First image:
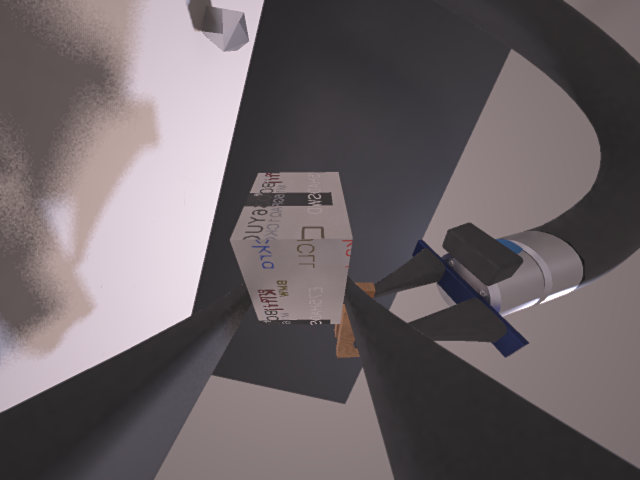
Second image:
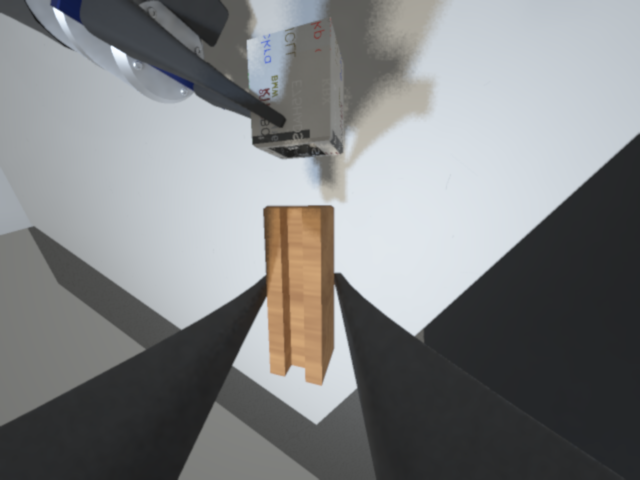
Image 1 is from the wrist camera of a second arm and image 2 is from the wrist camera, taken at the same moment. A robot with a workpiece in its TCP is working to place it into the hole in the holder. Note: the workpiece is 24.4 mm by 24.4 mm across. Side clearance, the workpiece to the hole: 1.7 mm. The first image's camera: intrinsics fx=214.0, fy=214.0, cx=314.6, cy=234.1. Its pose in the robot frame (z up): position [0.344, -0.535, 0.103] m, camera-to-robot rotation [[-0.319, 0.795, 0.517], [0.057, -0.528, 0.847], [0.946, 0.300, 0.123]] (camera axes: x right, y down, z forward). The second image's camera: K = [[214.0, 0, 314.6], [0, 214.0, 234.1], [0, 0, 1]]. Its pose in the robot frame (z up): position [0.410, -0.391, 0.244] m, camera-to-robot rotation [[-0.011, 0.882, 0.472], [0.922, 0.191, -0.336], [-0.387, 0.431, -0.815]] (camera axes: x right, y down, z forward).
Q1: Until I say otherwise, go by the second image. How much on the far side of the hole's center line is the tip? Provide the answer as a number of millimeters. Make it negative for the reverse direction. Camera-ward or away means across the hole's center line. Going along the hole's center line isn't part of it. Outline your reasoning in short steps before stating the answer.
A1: The second image: tip at (301, 205), hole at (298, 151)
The first image: tip at (359, 296), hole at (303, 287)
Let g be the gap along the axis, d the offset away from the second image's camera, and s the offset to the right in the second image
s ≈ 0.8 mm
In the second image it looks 22.2 mm out along the axis: 0.97 g + 0.23 d = 22.2
In the first image it looks 38.3 mm across the axis (right is positive): -0.96 d - 0.28 s = 38.3
Solving: g = 32.4 mm, d = -40.1 mm
Answer: -40.1
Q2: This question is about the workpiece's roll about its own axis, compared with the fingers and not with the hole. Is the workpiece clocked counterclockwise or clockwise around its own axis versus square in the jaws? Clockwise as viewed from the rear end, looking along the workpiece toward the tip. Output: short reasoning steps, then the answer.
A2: Across its tip, its midline runs from (279, 205) to (325, 205)
Square in the fingers, that would run from (276, 205) to (326, 205)
So it's rolled about 17° counterclockwise
Answer: Counterclockwise
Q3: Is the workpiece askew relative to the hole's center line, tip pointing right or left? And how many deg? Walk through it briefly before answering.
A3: Tip at (301, 205)
50 mm back along its center line: (303, 311)
If it were straight, that would be at (303, 311)
The difference has a component of 0.2 px left
At about 2.11 px/mm, that's 0.2 / 2.11 = 0.1 mm
Its rear end leans asin(0.1 / 50) = 0° that way
Answer: 0 deg
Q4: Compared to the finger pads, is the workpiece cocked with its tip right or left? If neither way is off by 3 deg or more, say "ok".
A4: ok
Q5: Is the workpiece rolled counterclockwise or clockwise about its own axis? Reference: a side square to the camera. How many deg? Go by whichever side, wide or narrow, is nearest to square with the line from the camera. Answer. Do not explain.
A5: 21 deg counterclockwise
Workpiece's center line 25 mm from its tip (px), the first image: (355, 314)
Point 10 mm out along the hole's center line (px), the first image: (303, 297)
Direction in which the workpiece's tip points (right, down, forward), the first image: [-0.01, -0.76, -0.65]
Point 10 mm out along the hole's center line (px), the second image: (299, 168)
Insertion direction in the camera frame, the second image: [-0.01, -0.99, -0.13]
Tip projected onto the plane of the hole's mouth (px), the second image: (299, 127)
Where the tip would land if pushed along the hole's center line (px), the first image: (366, 264)
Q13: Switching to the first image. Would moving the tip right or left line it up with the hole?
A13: Left
